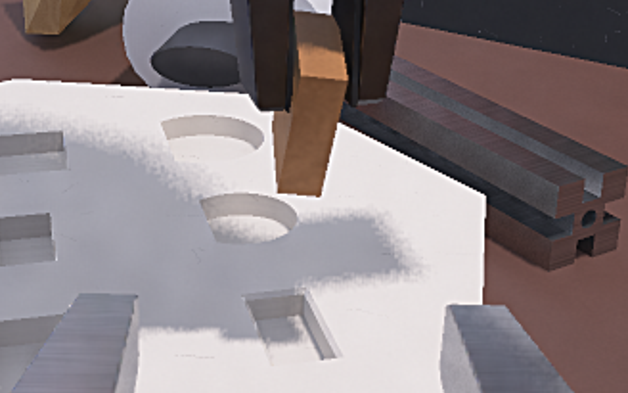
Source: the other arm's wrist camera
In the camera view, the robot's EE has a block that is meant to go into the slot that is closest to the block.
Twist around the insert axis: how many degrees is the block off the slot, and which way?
9°, clockwise

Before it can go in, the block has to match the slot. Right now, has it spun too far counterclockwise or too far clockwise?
clockwise

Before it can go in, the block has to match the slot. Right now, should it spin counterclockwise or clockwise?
counterclockwise

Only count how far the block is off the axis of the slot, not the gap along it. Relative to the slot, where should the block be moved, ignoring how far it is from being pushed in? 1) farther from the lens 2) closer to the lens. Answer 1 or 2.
2

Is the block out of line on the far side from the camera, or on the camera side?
On the far side from the camera, 1.9 mm.

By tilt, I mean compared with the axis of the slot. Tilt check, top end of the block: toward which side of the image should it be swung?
Left

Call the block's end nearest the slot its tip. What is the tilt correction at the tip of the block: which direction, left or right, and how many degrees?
Right, 9°

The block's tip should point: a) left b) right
b

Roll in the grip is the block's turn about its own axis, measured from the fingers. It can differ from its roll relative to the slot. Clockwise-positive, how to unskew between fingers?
-10°

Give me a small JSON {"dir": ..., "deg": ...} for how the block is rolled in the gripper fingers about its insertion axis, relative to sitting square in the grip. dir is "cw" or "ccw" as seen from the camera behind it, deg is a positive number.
{"dir": "cw", "deg": 10}

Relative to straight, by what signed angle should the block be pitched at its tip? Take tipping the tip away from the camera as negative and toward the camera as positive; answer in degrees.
+13°

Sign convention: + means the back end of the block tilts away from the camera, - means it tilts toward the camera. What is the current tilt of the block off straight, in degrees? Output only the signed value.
-13
